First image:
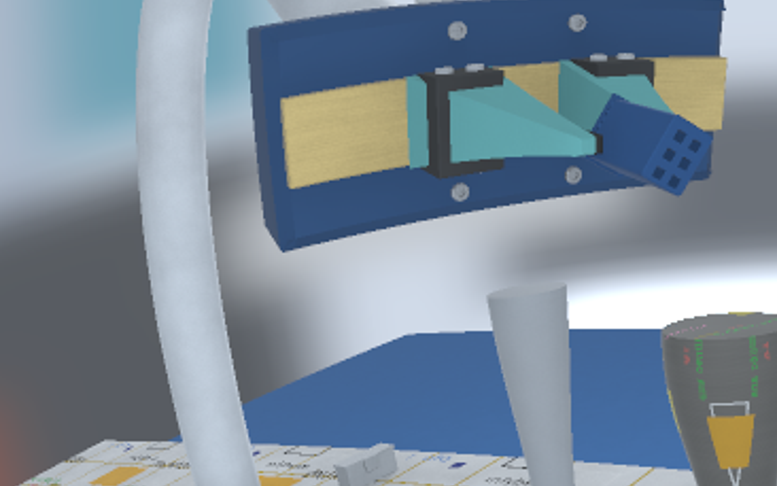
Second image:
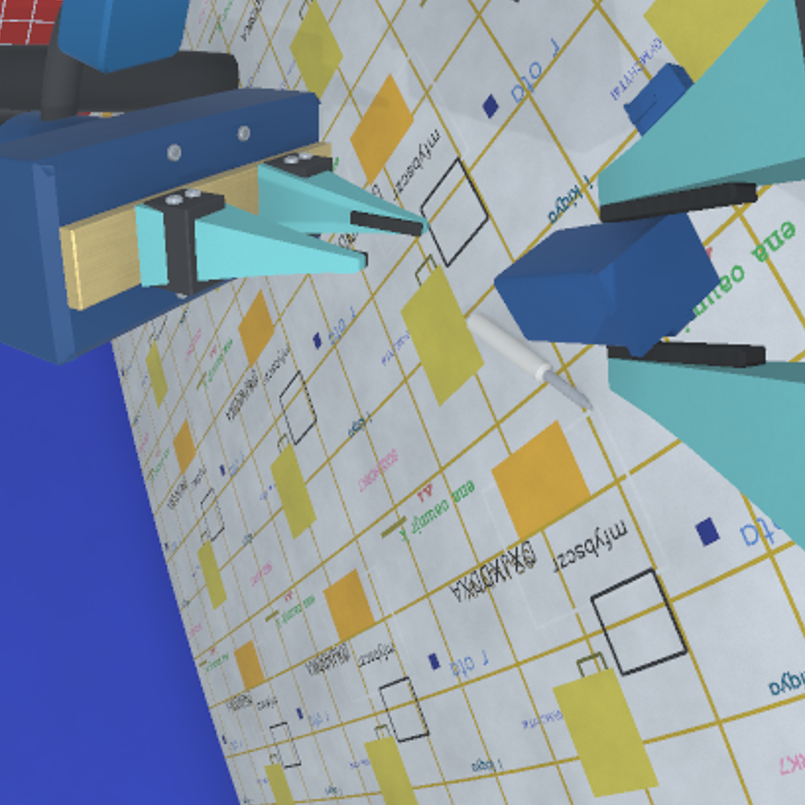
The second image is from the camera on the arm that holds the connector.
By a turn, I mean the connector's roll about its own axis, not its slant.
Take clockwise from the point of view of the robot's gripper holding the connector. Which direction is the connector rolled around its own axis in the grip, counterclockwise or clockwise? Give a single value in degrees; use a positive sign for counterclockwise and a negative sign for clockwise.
+31.1
